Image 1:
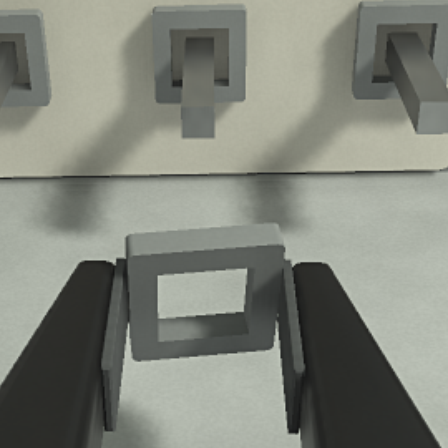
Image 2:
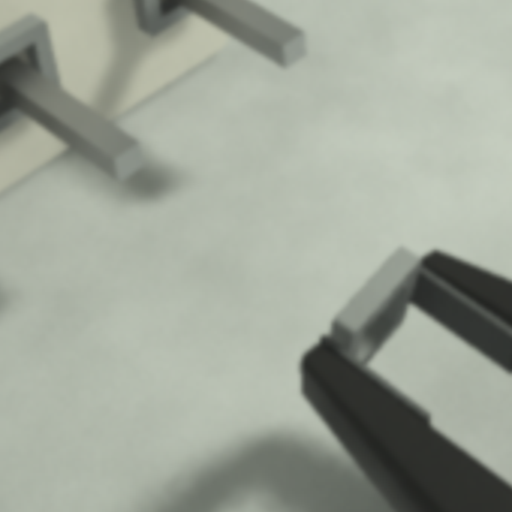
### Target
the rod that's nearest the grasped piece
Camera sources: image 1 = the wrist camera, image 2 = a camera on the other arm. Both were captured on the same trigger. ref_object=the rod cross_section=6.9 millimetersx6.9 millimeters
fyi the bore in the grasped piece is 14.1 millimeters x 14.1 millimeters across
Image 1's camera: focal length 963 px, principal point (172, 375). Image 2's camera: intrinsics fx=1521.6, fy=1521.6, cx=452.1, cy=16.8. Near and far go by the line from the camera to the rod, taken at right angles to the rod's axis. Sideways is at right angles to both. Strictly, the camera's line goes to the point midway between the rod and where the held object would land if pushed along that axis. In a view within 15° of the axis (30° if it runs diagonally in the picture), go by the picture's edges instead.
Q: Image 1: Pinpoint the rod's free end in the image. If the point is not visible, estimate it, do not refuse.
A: (197, 122)
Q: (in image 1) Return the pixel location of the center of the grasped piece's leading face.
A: (200, 283)
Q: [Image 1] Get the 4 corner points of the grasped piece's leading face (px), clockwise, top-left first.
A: (124, 232), (279, 221), (267, 327), (129, 339)
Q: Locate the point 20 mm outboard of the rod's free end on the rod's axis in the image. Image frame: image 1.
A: (196, 163)
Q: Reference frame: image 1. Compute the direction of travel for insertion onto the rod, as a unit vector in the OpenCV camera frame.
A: [0.03, -0.60, 0.80]
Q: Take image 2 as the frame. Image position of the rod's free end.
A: (129, 162)
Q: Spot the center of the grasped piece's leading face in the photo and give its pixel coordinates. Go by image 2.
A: (359, 313)
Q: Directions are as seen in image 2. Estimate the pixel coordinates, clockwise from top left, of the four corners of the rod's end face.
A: (114, 159), (139, 142), (144, 165), (118, 182)
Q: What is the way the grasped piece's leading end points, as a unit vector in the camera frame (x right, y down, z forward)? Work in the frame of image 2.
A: [-0.82, -0.50, 0.28]
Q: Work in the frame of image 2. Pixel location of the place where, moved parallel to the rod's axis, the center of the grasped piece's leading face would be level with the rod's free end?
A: (132, 153)
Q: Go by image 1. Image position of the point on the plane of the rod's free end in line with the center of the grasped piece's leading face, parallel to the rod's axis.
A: (203, 115)
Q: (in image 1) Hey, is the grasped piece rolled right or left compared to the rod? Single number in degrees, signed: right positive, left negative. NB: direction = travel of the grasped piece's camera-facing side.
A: 1.4
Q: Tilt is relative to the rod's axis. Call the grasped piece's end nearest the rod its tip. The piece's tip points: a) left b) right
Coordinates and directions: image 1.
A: a
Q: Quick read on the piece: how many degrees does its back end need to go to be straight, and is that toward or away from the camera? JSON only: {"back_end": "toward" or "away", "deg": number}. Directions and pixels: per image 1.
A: {"back_end": "toward", "deg": 13.1}
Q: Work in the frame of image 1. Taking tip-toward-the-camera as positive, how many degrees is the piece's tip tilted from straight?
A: 13.1 degrees
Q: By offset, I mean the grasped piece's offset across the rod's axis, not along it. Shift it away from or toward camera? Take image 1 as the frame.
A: Away
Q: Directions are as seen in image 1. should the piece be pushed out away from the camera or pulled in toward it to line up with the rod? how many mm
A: pushed out away from the camera, 1.7 mm
